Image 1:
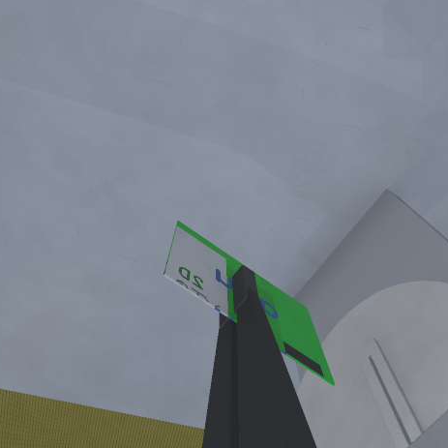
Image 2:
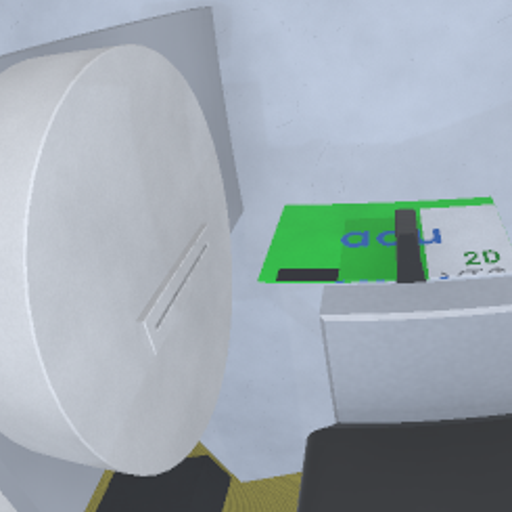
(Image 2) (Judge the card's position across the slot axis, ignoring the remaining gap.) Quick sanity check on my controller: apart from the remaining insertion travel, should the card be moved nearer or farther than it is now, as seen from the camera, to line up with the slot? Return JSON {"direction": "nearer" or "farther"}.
{"direction": "nearer"}
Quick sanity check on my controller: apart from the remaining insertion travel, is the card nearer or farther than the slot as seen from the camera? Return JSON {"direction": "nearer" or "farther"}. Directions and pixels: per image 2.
{"direction": "farther"}
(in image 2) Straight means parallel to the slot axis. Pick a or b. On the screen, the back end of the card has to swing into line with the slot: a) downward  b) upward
b
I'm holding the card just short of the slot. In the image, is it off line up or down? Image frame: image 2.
up
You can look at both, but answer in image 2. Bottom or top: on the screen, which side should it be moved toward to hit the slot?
bottom
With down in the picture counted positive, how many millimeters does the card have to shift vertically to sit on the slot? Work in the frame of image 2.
15.2 mm
